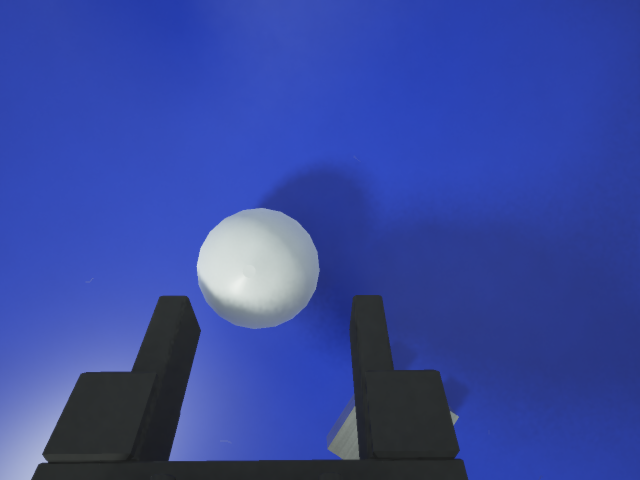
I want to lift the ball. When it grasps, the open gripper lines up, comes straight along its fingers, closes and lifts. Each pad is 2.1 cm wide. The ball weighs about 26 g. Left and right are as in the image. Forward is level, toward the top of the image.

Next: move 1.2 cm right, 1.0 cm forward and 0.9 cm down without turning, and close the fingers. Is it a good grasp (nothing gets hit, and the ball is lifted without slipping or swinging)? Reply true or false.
false
